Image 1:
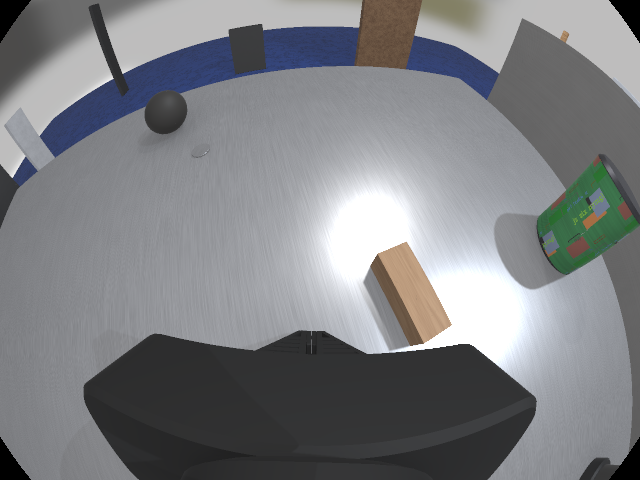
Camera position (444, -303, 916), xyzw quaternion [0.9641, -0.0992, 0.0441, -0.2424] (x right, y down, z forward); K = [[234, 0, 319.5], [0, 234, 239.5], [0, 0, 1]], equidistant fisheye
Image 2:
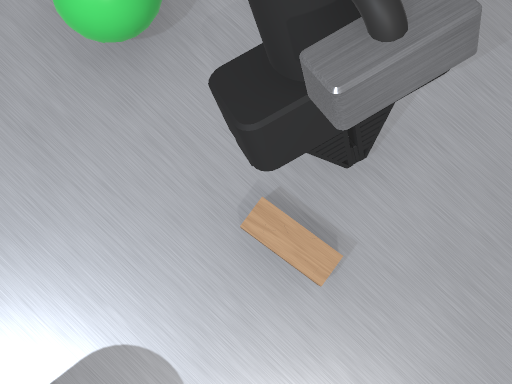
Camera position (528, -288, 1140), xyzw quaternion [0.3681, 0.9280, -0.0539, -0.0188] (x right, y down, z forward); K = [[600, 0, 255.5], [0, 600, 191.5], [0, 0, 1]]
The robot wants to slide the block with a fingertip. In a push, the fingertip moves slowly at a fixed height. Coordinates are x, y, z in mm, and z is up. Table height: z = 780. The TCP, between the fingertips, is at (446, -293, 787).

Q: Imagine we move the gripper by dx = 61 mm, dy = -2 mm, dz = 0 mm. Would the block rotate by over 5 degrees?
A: Yes.

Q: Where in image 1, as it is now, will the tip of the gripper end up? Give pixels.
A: (414, 314)

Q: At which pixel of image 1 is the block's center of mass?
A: (409, 294)

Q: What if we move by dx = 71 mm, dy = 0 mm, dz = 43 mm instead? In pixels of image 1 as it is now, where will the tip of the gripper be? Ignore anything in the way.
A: (467, 283)

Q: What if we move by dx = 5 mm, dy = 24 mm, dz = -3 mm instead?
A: (311, 295)

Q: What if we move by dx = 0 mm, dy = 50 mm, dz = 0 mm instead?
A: (294, 254)

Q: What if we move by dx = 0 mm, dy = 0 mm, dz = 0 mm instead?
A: (311, 337)
